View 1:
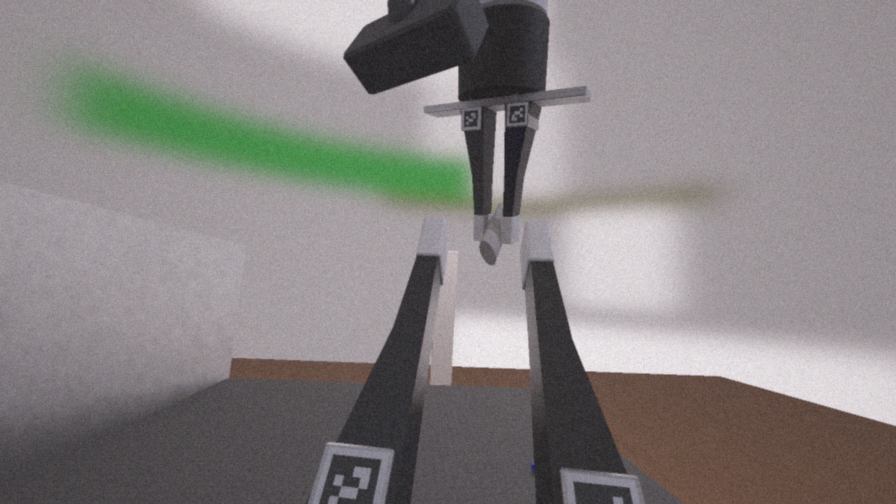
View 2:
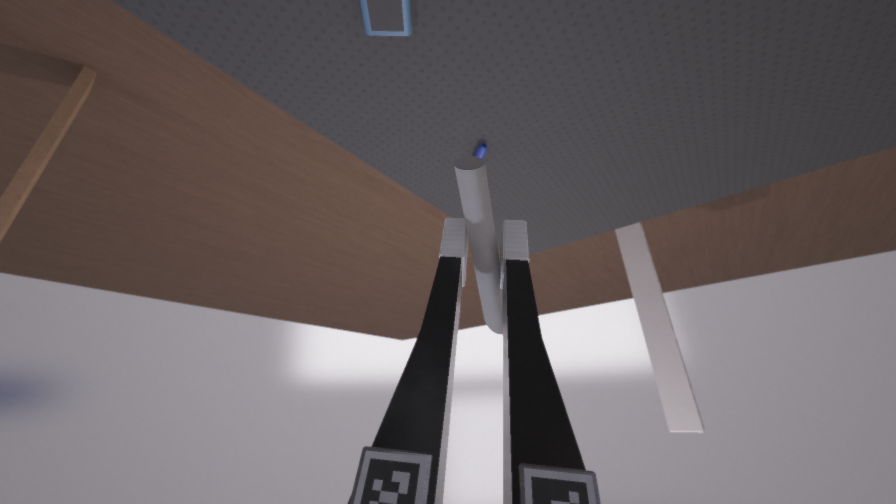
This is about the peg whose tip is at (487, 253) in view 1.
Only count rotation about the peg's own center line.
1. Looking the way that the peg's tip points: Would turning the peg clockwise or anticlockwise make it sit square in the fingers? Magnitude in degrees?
15° anticlockwise
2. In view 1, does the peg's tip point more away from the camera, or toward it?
Toward
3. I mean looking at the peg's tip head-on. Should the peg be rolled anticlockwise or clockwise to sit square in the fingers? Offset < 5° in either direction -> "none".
Clockwise
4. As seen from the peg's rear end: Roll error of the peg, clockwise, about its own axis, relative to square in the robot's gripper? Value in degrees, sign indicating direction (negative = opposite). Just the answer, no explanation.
15
